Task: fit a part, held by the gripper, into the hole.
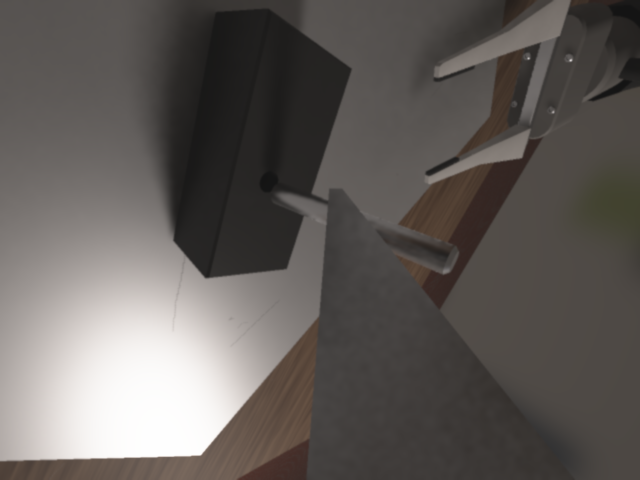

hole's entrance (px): (269, 182)
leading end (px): (276, 192)
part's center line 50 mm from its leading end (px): (398, 240)
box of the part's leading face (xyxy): [271, 184, 282, 199]
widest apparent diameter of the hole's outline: 22 px
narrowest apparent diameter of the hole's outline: 18 px
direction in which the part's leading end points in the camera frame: [-0.77, -0.36, 0.52]
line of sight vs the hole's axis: 39.3°
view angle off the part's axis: 47.3°
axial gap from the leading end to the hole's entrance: 4.2 mm
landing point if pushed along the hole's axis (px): (270, 188)
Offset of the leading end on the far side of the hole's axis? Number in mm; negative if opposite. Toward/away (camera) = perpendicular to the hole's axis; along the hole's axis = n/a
+2.1
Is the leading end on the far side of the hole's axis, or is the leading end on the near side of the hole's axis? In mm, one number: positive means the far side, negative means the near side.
+2.1
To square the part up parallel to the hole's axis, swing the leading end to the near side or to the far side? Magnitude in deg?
far side, 5.7°
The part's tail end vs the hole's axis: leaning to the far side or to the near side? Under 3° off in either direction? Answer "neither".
far side
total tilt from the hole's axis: 8.5°
